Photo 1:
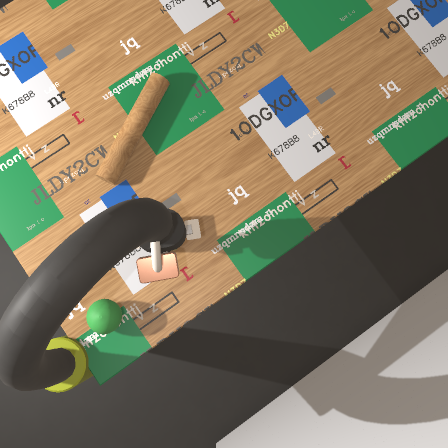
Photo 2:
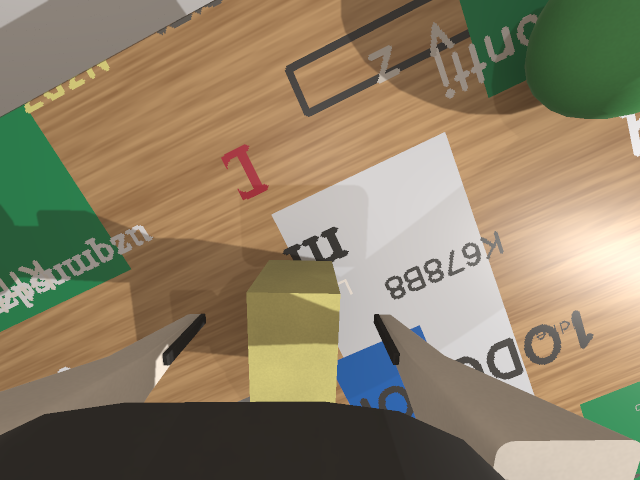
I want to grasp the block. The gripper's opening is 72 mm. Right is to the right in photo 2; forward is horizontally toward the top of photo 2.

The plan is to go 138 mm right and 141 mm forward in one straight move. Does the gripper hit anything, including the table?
Yes.
